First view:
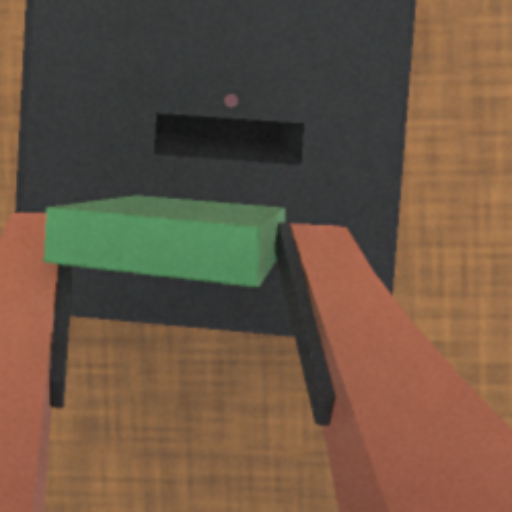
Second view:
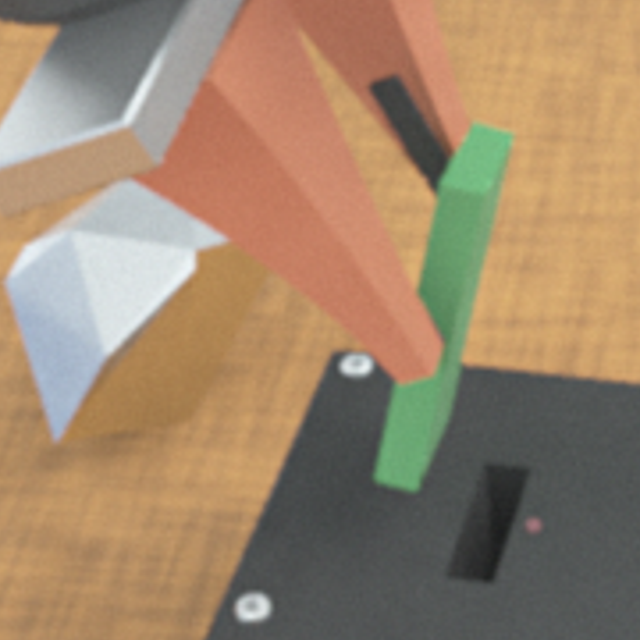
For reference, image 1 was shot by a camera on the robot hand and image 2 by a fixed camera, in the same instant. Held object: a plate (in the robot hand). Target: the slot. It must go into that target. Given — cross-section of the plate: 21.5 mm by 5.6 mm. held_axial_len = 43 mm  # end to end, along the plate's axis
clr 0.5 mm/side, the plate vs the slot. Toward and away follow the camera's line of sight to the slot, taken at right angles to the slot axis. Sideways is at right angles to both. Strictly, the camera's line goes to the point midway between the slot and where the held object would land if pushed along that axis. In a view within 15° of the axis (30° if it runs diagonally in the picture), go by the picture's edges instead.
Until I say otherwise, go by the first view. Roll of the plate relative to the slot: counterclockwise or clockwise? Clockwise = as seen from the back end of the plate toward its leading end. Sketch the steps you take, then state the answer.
Across its leading end, its midline runs from (207, 240) to (208, 201)
Matched to the slot, that would run from (206, 240) to (209, 201)
So it's rolled about 2° counterclockwise
So: Counterclockwise

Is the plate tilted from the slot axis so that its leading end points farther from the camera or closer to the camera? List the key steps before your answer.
Leading end at (208, 220)
30 mm back along its center line: (170, 236)
If it were straight, that would be at (239, 305)
The difference has a component of 85.1 px closer to the camera
At about 8.87 px/mm, that's 85.1 / 8.87 = 9.6 mm
Its back end leans asin(9.6 / 30) = 19° that way, so its leading end points farther from the camera
So: Farther

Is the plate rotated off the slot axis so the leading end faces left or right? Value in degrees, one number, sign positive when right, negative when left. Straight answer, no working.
+7

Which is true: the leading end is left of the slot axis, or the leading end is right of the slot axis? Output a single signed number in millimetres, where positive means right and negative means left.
-8.1

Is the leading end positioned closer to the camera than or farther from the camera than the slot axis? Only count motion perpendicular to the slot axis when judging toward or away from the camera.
Farther

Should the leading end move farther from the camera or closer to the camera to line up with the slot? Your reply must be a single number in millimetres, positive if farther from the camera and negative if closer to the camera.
-7.6

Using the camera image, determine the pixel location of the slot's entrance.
(228, 139)

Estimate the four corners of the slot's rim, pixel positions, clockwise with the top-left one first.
(156, 113), (304, 123), (301, 165), (153, 154)

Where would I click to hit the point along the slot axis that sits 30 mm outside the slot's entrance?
(263, 193)

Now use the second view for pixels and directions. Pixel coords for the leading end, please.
(412, 448)

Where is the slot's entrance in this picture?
(489, 521)

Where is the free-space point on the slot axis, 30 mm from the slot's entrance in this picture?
(471, 347)

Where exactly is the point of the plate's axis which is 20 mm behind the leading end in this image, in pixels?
(442, 316)

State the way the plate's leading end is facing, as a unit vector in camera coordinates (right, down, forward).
[-0.27, 0.82, 0.50]

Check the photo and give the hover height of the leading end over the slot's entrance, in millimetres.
8.4

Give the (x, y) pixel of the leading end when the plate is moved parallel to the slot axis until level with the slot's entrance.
(418, 495)

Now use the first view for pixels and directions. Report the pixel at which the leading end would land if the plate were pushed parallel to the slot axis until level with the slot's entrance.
(201, 204)
